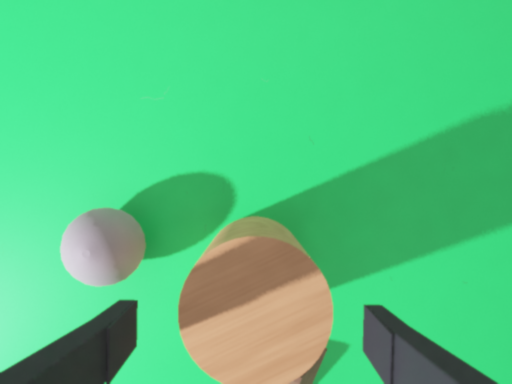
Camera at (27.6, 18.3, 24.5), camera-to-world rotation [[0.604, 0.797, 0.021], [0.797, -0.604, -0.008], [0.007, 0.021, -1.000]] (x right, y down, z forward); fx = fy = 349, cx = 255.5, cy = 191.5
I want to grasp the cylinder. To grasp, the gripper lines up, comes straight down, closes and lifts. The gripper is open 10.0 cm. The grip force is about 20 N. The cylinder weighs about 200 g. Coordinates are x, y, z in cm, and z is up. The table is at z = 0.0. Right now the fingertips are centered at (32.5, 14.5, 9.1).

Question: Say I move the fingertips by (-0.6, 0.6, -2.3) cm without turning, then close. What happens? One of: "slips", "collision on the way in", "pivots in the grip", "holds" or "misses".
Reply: holds

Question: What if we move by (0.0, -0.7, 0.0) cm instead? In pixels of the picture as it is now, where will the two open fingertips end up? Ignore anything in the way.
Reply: (124, 333) and (349, 337)

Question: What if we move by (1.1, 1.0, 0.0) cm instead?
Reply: (171, 328) and (395, 333)

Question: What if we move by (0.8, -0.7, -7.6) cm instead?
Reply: (175, 293) and (326, 296)
